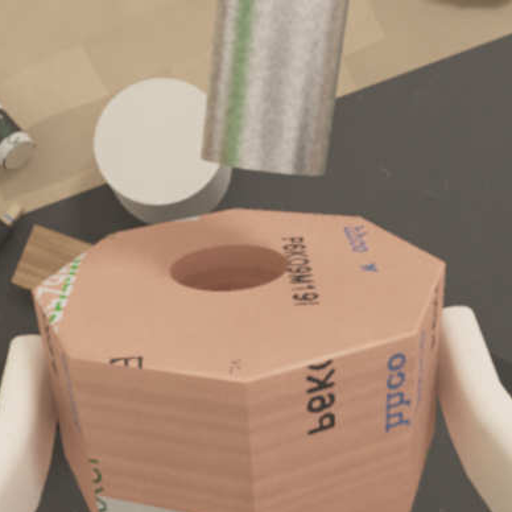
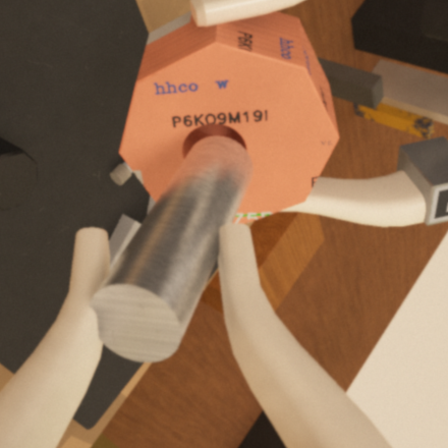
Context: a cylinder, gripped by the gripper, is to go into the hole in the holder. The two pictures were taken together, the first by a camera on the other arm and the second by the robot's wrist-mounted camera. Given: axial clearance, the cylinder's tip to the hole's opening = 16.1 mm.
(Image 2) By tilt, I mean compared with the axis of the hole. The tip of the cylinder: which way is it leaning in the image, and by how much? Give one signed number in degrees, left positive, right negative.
-12°

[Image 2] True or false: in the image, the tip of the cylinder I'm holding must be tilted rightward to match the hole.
False
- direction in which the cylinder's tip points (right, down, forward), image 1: [-0.12, 0.95, 0.30]
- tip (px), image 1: (262, 165)

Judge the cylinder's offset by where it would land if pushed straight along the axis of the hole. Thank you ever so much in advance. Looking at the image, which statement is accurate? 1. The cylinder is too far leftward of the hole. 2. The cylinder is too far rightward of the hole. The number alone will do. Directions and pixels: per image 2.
2
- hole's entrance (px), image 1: (229, 266)
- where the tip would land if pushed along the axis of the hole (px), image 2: (221, 133)
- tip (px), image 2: (219, 167)
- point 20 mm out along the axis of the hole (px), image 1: (219, 136)
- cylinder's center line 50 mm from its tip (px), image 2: (159, 278)

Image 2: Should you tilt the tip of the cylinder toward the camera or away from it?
toward

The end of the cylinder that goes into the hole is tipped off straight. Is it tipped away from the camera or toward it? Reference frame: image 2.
away
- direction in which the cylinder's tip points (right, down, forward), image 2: [0.31, -0.52, 0.80]
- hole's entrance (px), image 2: (214, 151)

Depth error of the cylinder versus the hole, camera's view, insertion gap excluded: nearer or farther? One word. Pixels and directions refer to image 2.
nearer
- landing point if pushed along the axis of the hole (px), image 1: (267, 270)
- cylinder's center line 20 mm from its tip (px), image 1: (281, 14)
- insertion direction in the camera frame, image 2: [0.10, -0.67, 0.74]
